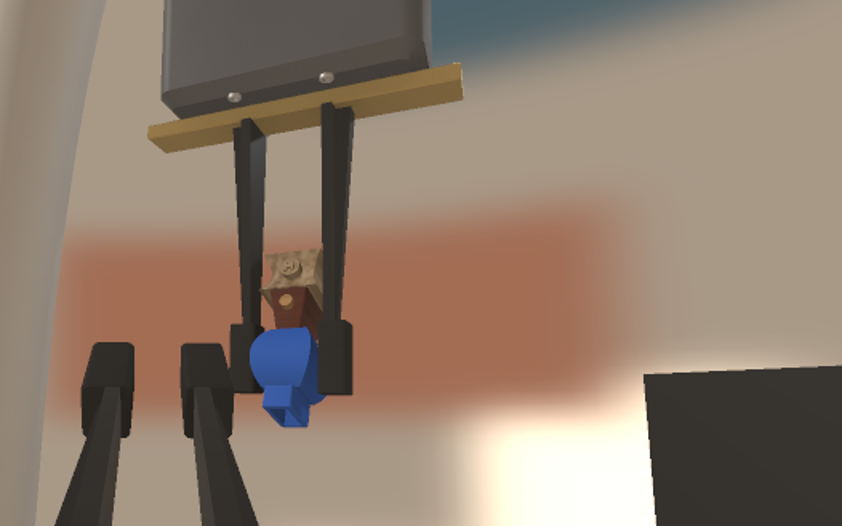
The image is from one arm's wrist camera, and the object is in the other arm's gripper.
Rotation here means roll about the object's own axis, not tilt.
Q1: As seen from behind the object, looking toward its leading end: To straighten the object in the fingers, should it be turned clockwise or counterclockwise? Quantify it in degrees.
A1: Counterclockwise, 4°
